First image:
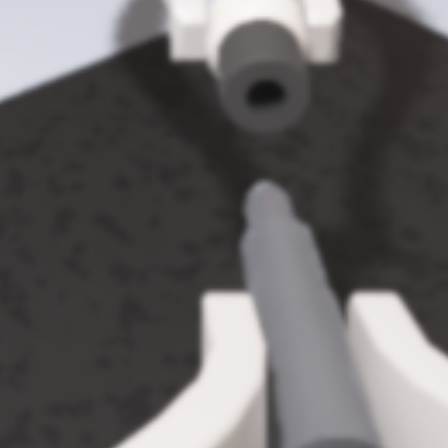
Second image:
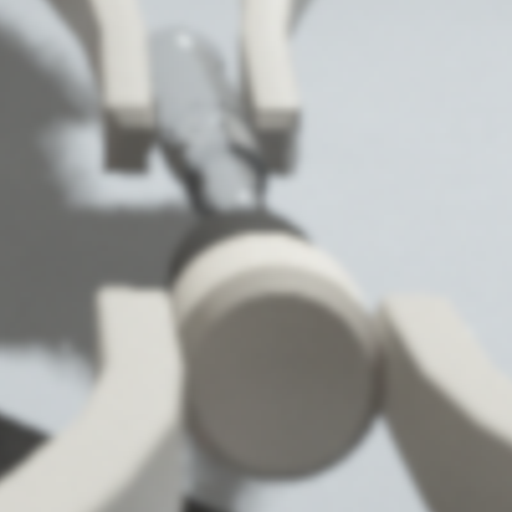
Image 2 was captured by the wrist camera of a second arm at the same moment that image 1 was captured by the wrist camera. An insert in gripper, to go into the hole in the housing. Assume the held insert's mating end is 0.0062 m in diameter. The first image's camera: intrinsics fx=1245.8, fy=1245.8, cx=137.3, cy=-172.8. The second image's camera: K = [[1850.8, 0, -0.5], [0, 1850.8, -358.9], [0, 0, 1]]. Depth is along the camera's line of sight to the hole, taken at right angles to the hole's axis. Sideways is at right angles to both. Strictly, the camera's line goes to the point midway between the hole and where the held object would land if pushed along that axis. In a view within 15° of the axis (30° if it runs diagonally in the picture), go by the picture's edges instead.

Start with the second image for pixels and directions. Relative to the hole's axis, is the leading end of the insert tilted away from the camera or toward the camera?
away
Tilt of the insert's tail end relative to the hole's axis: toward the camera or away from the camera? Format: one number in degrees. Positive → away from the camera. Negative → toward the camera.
-3
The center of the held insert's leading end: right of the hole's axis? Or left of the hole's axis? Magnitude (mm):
right, 2 mm
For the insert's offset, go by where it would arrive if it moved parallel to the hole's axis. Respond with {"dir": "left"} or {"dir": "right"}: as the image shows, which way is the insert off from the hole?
{"dir": "right"}
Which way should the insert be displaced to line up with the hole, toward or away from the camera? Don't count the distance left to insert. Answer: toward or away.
toward
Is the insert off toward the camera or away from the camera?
away from the camera
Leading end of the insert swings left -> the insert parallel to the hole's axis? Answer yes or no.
yes
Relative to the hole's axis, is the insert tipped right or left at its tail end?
left
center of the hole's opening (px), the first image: (266, 96)
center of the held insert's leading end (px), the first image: (264, 193)
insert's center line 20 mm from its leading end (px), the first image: (286, 286)
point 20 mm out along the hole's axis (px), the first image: (279, 173)
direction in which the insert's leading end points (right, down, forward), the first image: [-0.05, -0.33, 0.94]
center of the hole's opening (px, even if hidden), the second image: (245, 284)
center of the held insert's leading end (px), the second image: (243, 217)
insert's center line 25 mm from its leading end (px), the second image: (209, 148)
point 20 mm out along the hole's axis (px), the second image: (223, 221)
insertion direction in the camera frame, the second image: [-0.02, -0.02, -1.00]
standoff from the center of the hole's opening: 24 mm
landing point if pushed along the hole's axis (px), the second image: (273, 291)
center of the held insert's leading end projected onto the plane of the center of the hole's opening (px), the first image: (250, 99)
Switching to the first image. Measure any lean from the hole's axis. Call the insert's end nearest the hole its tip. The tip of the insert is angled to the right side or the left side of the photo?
It is angled to the left side.
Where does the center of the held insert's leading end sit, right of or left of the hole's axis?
left
